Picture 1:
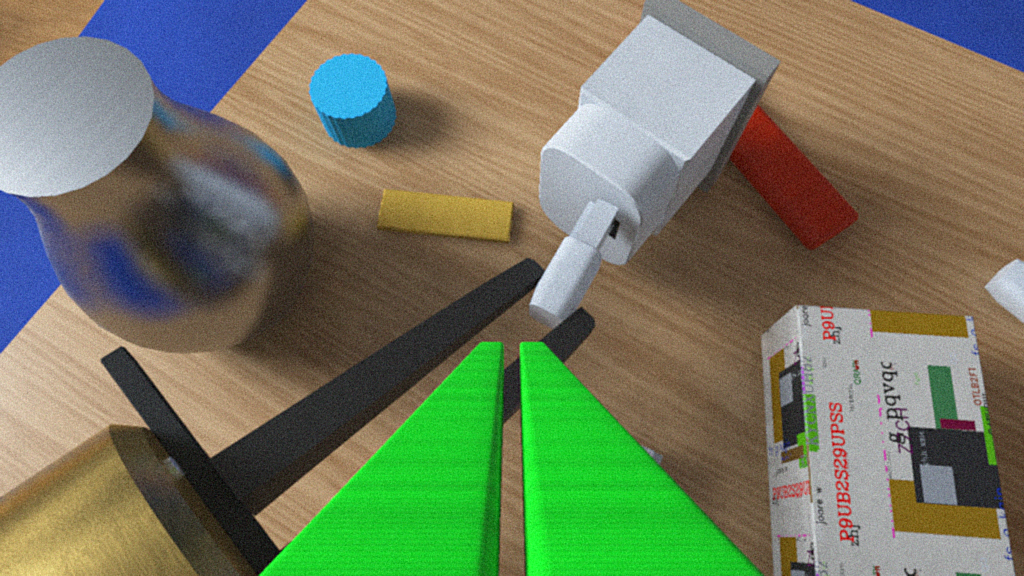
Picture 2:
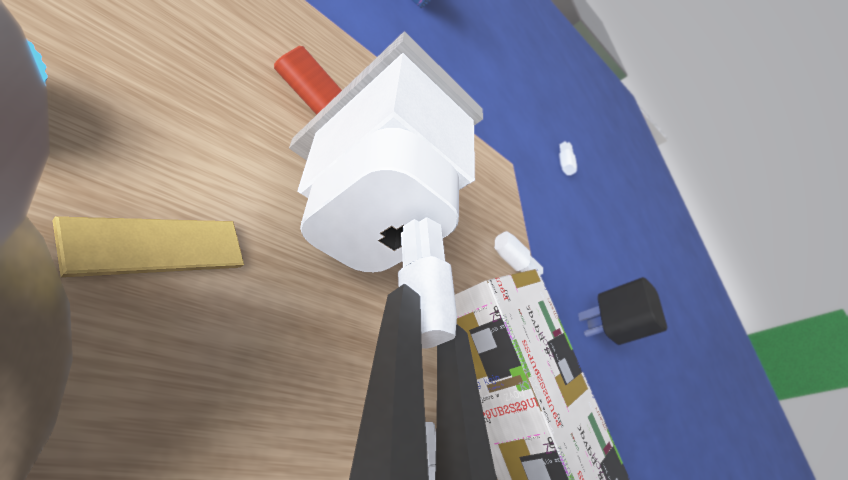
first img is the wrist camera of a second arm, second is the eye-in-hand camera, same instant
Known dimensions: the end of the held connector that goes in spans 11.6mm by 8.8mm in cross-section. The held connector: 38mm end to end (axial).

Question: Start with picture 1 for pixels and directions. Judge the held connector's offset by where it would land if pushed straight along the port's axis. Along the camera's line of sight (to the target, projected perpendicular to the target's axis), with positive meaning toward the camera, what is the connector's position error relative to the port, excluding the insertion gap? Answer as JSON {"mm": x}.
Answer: {"mm": 11.0}
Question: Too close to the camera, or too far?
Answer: Too close.
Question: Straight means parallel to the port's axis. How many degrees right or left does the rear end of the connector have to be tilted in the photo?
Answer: 10° left.
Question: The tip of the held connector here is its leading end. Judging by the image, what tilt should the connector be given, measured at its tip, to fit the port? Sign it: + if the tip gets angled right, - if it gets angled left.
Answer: 10°
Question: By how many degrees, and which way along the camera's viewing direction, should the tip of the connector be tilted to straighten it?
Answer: 3° toward the camera
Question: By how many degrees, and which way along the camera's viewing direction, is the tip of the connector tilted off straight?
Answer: 3° away from the camera
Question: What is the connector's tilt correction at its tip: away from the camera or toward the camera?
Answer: The tip needs 3° toward the camera.
